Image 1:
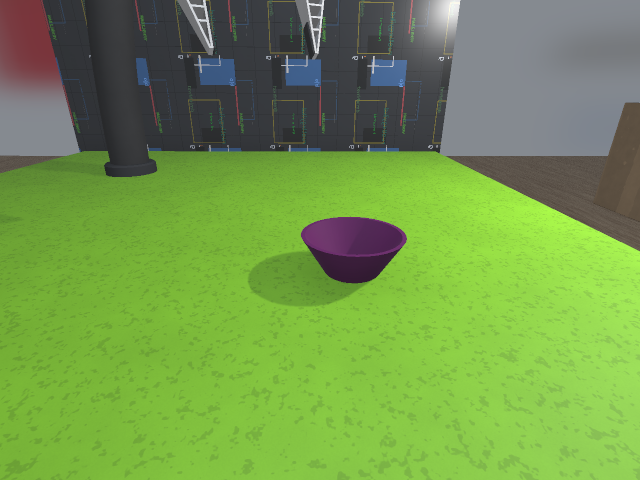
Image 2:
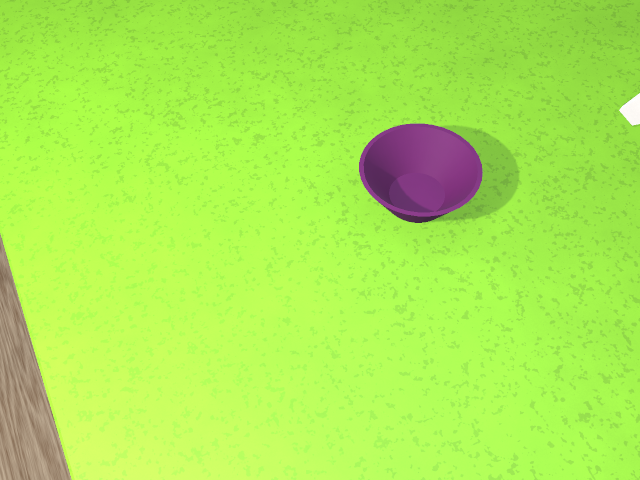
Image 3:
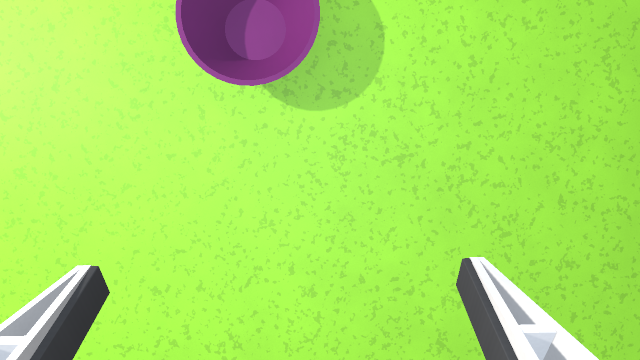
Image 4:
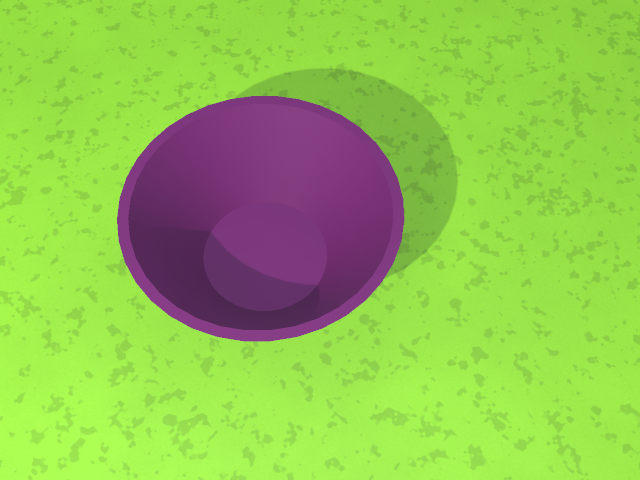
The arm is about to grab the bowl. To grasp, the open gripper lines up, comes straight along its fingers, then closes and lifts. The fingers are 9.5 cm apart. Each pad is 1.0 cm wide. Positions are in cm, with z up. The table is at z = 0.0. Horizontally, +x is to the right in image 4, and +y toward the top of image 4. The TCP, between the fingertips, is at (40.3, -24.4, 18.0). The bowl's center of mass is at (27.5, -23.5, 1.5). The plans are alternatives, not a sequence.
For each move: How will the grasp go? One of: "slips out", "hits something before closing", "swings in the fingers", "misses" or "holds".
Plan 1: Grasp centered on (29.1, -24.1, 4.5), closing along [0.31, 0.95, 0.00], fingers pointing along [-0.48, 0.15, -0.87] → misses
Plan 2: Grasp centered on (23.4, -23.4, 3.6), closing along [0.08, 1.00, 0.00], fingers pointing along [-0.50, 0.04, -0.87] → slips out
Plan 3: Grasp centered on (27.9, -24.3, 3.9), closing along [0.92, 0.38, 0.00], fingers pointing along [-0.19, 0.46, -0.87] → misses
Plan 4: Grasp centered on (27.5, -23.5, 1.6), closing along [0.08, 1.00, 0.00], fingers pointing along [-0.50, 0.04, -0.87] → holds
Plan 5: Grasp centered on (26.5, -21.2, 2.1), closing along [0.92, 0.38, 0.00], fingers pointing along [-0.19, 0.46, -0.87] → holds
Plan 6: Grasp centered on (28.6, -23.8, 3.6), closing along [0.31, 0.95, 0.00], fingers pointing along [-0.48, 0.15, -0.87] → slips out
